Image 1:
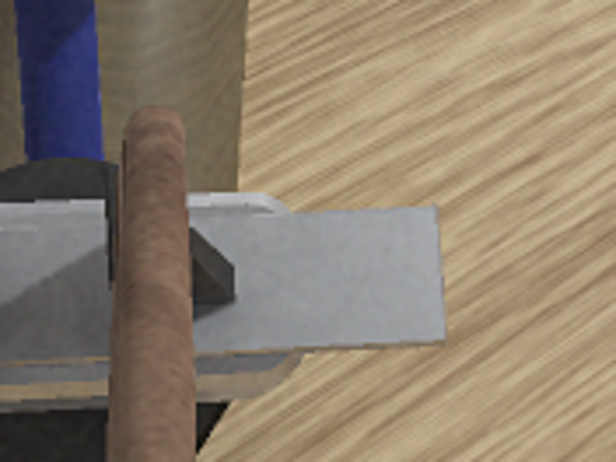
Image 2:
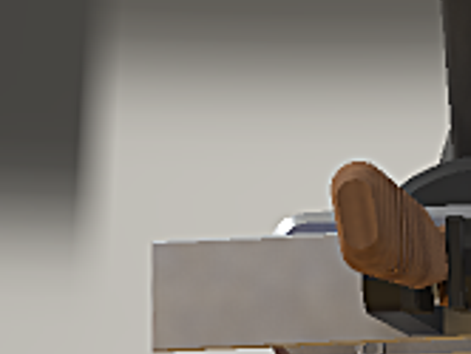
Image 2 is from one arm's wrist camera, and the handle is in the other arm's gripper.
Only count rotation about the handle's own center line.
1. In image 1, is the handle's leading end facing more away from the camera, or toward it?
away

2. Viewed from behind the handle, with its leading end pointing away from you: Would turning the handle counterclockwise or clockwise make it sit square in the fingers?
counterclockwise
